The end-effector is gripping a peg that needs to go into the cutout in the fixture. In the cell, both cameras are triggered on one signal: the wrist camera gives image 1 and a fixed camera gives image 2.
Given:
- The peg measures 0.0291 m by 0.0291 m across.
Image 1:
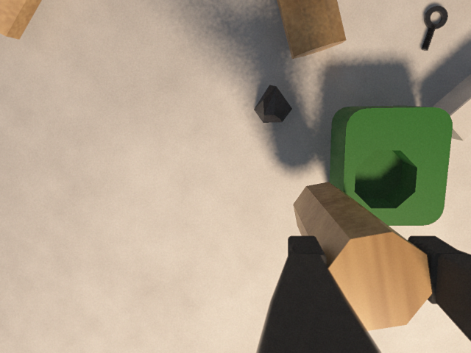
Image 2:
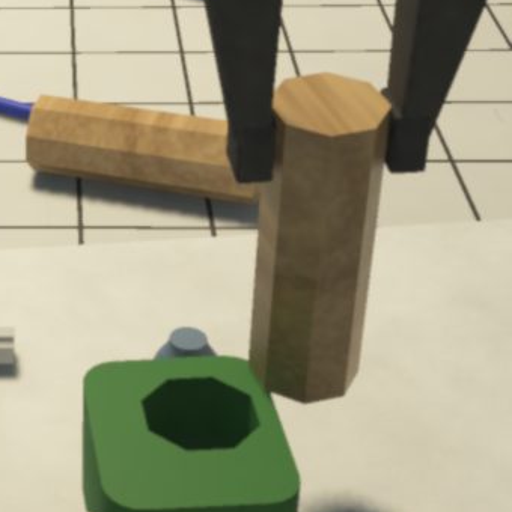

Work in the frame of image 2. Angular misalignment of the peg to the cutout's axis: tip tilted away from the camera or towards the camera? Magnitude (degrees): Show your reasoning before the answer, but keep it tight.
If it were straight, the peg would be seen about 53° from end-on
It's seen about 49° from end-on
Its rear end leans 53 - 49 = 4° towards the camera, so its tip points away from the camera
Answer: away, 4°
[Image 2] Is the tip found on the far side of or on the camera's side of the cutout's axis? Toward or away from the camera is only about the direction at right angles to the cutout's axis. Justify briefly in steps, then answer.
Image 2: tip at (302, 367), cutout at (200, 412)
Image 1: tip at (321, 209), cutout at (385, 180)
Let g be the gap along the axis, d the offset away from image 2's camera, and s the offset to the right in image 2
s ≈ 27.8 mm
In image 2 it looks 15.6 mm out along the axis: 0.77 g + 0.63 d - 0.02 s = 15.6
In image 1 it looks 31.7 mm across the axis (down is positive): 0.95 d + 0.32 s = 31.7
Solving: g = 1.3 mm, d = 24.0 mm
Answer: far side
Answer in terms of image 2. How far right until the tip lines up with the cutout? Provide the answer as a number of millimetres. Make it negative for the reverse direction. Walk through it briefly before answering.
Tip at (302, 367), cutout at (200, 412)
Gap along the axis ≈ 1.5 mm
Pushed straight in, it lands at (302, 371)
Its miss has a component of 99.1 px right
Scale that way ≈ 3.57 px/mm
Offset = 99.1 / 3.57 = 27.8 mm
Answer: -27.8
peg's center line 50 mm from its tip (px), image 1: (344, 238)
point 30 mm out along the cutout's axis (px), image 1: (407, 194)
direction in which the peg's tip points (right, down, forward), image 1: [0.05, -0.14, 0.99]
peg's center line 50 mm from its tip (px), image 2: (316, 229)
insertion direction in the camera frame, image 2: [0.04, 0.88, 0.47]
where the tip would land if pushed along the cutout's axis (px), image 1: (321, 209)
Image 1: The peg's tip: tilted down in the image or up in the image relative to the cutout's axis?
down
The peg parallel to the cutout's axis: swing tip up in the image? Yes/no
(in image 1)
yes
